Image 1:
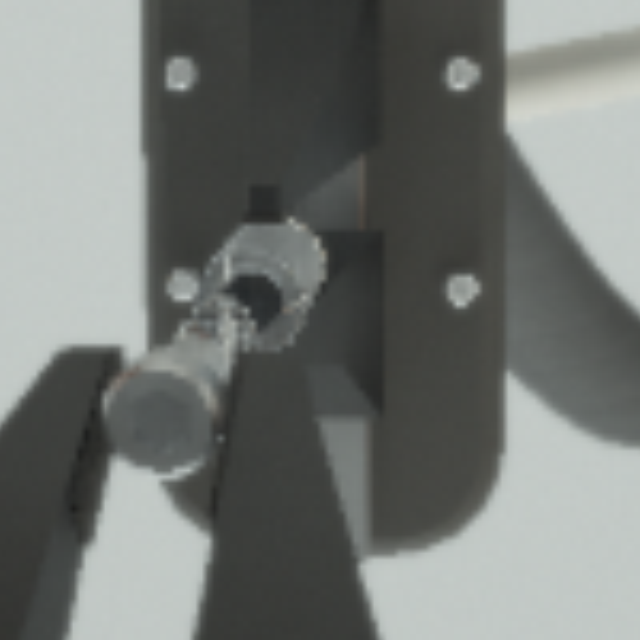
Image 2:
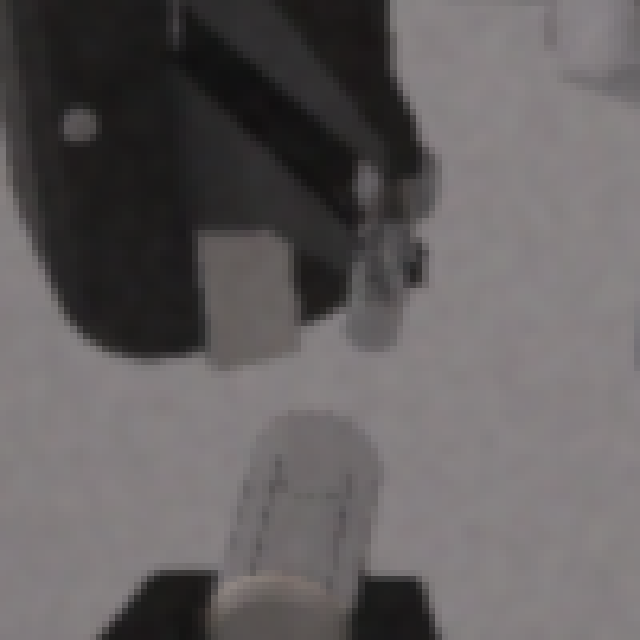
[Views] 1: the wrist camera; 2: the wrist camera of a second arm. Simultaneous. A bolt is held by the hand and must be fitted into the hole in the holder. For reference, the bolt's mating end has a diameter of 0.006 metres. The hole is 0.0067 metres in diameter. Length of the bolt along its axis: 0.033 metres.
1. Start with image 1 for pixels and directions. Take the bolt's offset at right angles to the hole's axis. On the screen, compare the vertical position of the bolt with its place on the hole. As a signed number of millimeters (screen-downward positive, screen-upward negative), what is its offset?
-2.5 mm

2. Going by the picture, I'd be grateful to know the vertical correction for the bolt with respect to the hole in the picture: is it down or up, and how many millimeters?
Down, 2.5 mm

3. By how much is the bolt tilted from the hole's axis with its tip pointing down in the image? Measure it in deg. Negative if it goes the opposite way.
0

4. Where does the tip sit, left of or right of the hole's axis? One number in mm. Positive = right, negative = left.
0.1

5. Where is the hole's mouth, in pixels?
(249, 303)

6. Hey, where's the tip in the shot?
(221, 325)

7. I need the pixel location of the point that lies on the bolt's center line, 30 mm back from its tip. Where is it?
(167, 409)

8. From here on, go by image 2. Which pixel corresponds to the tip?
(370, 328)

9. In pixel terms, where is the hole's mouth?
(316, 462)

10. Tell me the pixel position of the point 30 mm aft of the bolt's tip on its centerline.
(398, 185)

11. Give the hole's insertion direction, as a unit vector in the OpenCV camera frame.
[-0.04, 0.47, -0.88]

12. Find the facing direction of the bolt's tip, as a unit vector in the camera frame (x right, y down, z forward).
[-0.04, 0.47, -0.88]

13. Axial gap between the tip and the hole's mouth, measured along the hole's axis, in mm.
21.9 mm

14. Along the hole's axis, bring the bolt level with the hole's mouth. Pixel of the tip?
(344, 461)

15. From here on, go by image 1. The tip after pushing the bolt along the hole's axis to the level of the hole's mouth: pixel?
(250, 280)

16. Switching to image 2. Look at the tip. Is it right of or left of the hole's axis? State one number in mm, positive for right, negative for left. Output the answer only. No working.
2.4
